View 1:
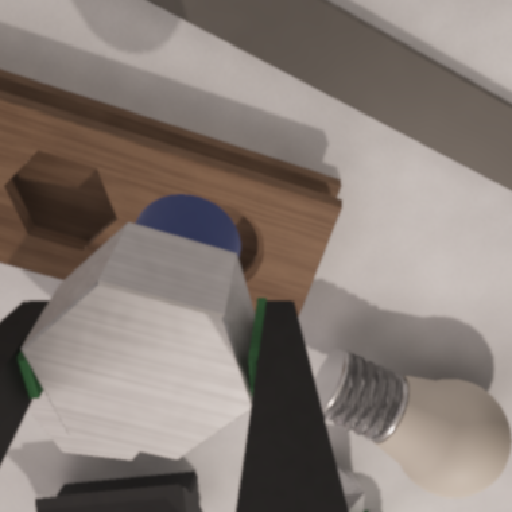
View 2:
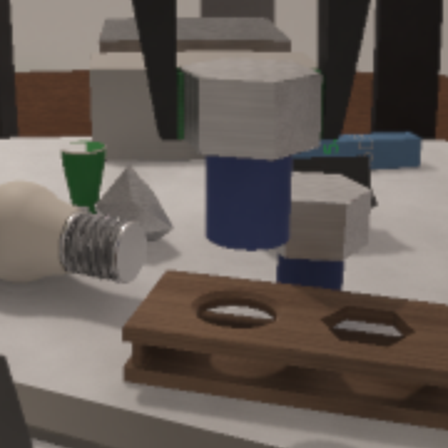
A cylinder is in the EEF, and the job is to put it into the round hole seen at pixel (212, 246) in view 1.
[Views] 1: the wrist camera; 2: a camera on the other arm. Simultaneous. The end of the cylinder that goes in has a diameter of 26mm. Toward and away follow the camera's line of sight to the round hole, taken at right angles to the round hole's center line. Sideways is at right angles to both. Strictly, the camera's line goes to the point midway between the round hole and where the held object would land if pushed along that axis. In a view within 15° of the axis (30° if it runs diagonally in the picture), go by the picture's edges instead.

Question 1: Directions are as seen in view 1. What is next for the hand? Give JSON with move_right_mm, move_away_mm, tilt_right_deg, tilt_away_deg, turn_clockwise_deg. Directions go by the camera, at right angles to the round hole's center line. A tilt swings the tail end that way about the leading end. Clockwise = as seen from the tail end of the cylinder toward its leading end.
{"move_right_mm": 6.7, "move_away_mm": 18.4, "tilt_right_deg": -1, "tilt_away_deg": 0, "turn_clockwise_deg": 0}
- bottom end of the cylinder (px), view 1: (187, 243)
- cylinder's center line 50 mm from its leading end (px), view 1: (143, 374)
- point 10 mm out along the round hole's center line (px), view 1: (207, 263)
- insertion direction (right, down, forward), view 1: [0.00, -0.55, 0.84]
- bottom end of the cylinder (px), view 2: (247, 235)
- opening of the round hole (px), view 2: (236, 308)
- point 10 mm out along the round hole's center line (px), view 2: (237, 281)
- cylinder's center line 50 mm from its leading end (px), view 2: (249, 74)
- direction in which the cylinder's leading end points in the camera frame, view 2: [0.07, 0.89, 0.45]
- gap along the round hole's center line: 33.3 mm
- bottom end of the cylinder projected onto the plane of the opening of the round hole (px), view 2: (243, 333)
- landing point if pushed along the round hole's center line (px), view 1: (207, 187)

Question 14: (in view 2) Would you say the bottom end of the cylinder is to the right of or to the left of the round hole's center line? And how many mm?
right, 2.6 mm

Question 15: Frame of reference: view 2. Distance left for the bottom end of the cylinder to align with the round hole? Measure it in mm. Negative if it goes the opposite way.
+2.6
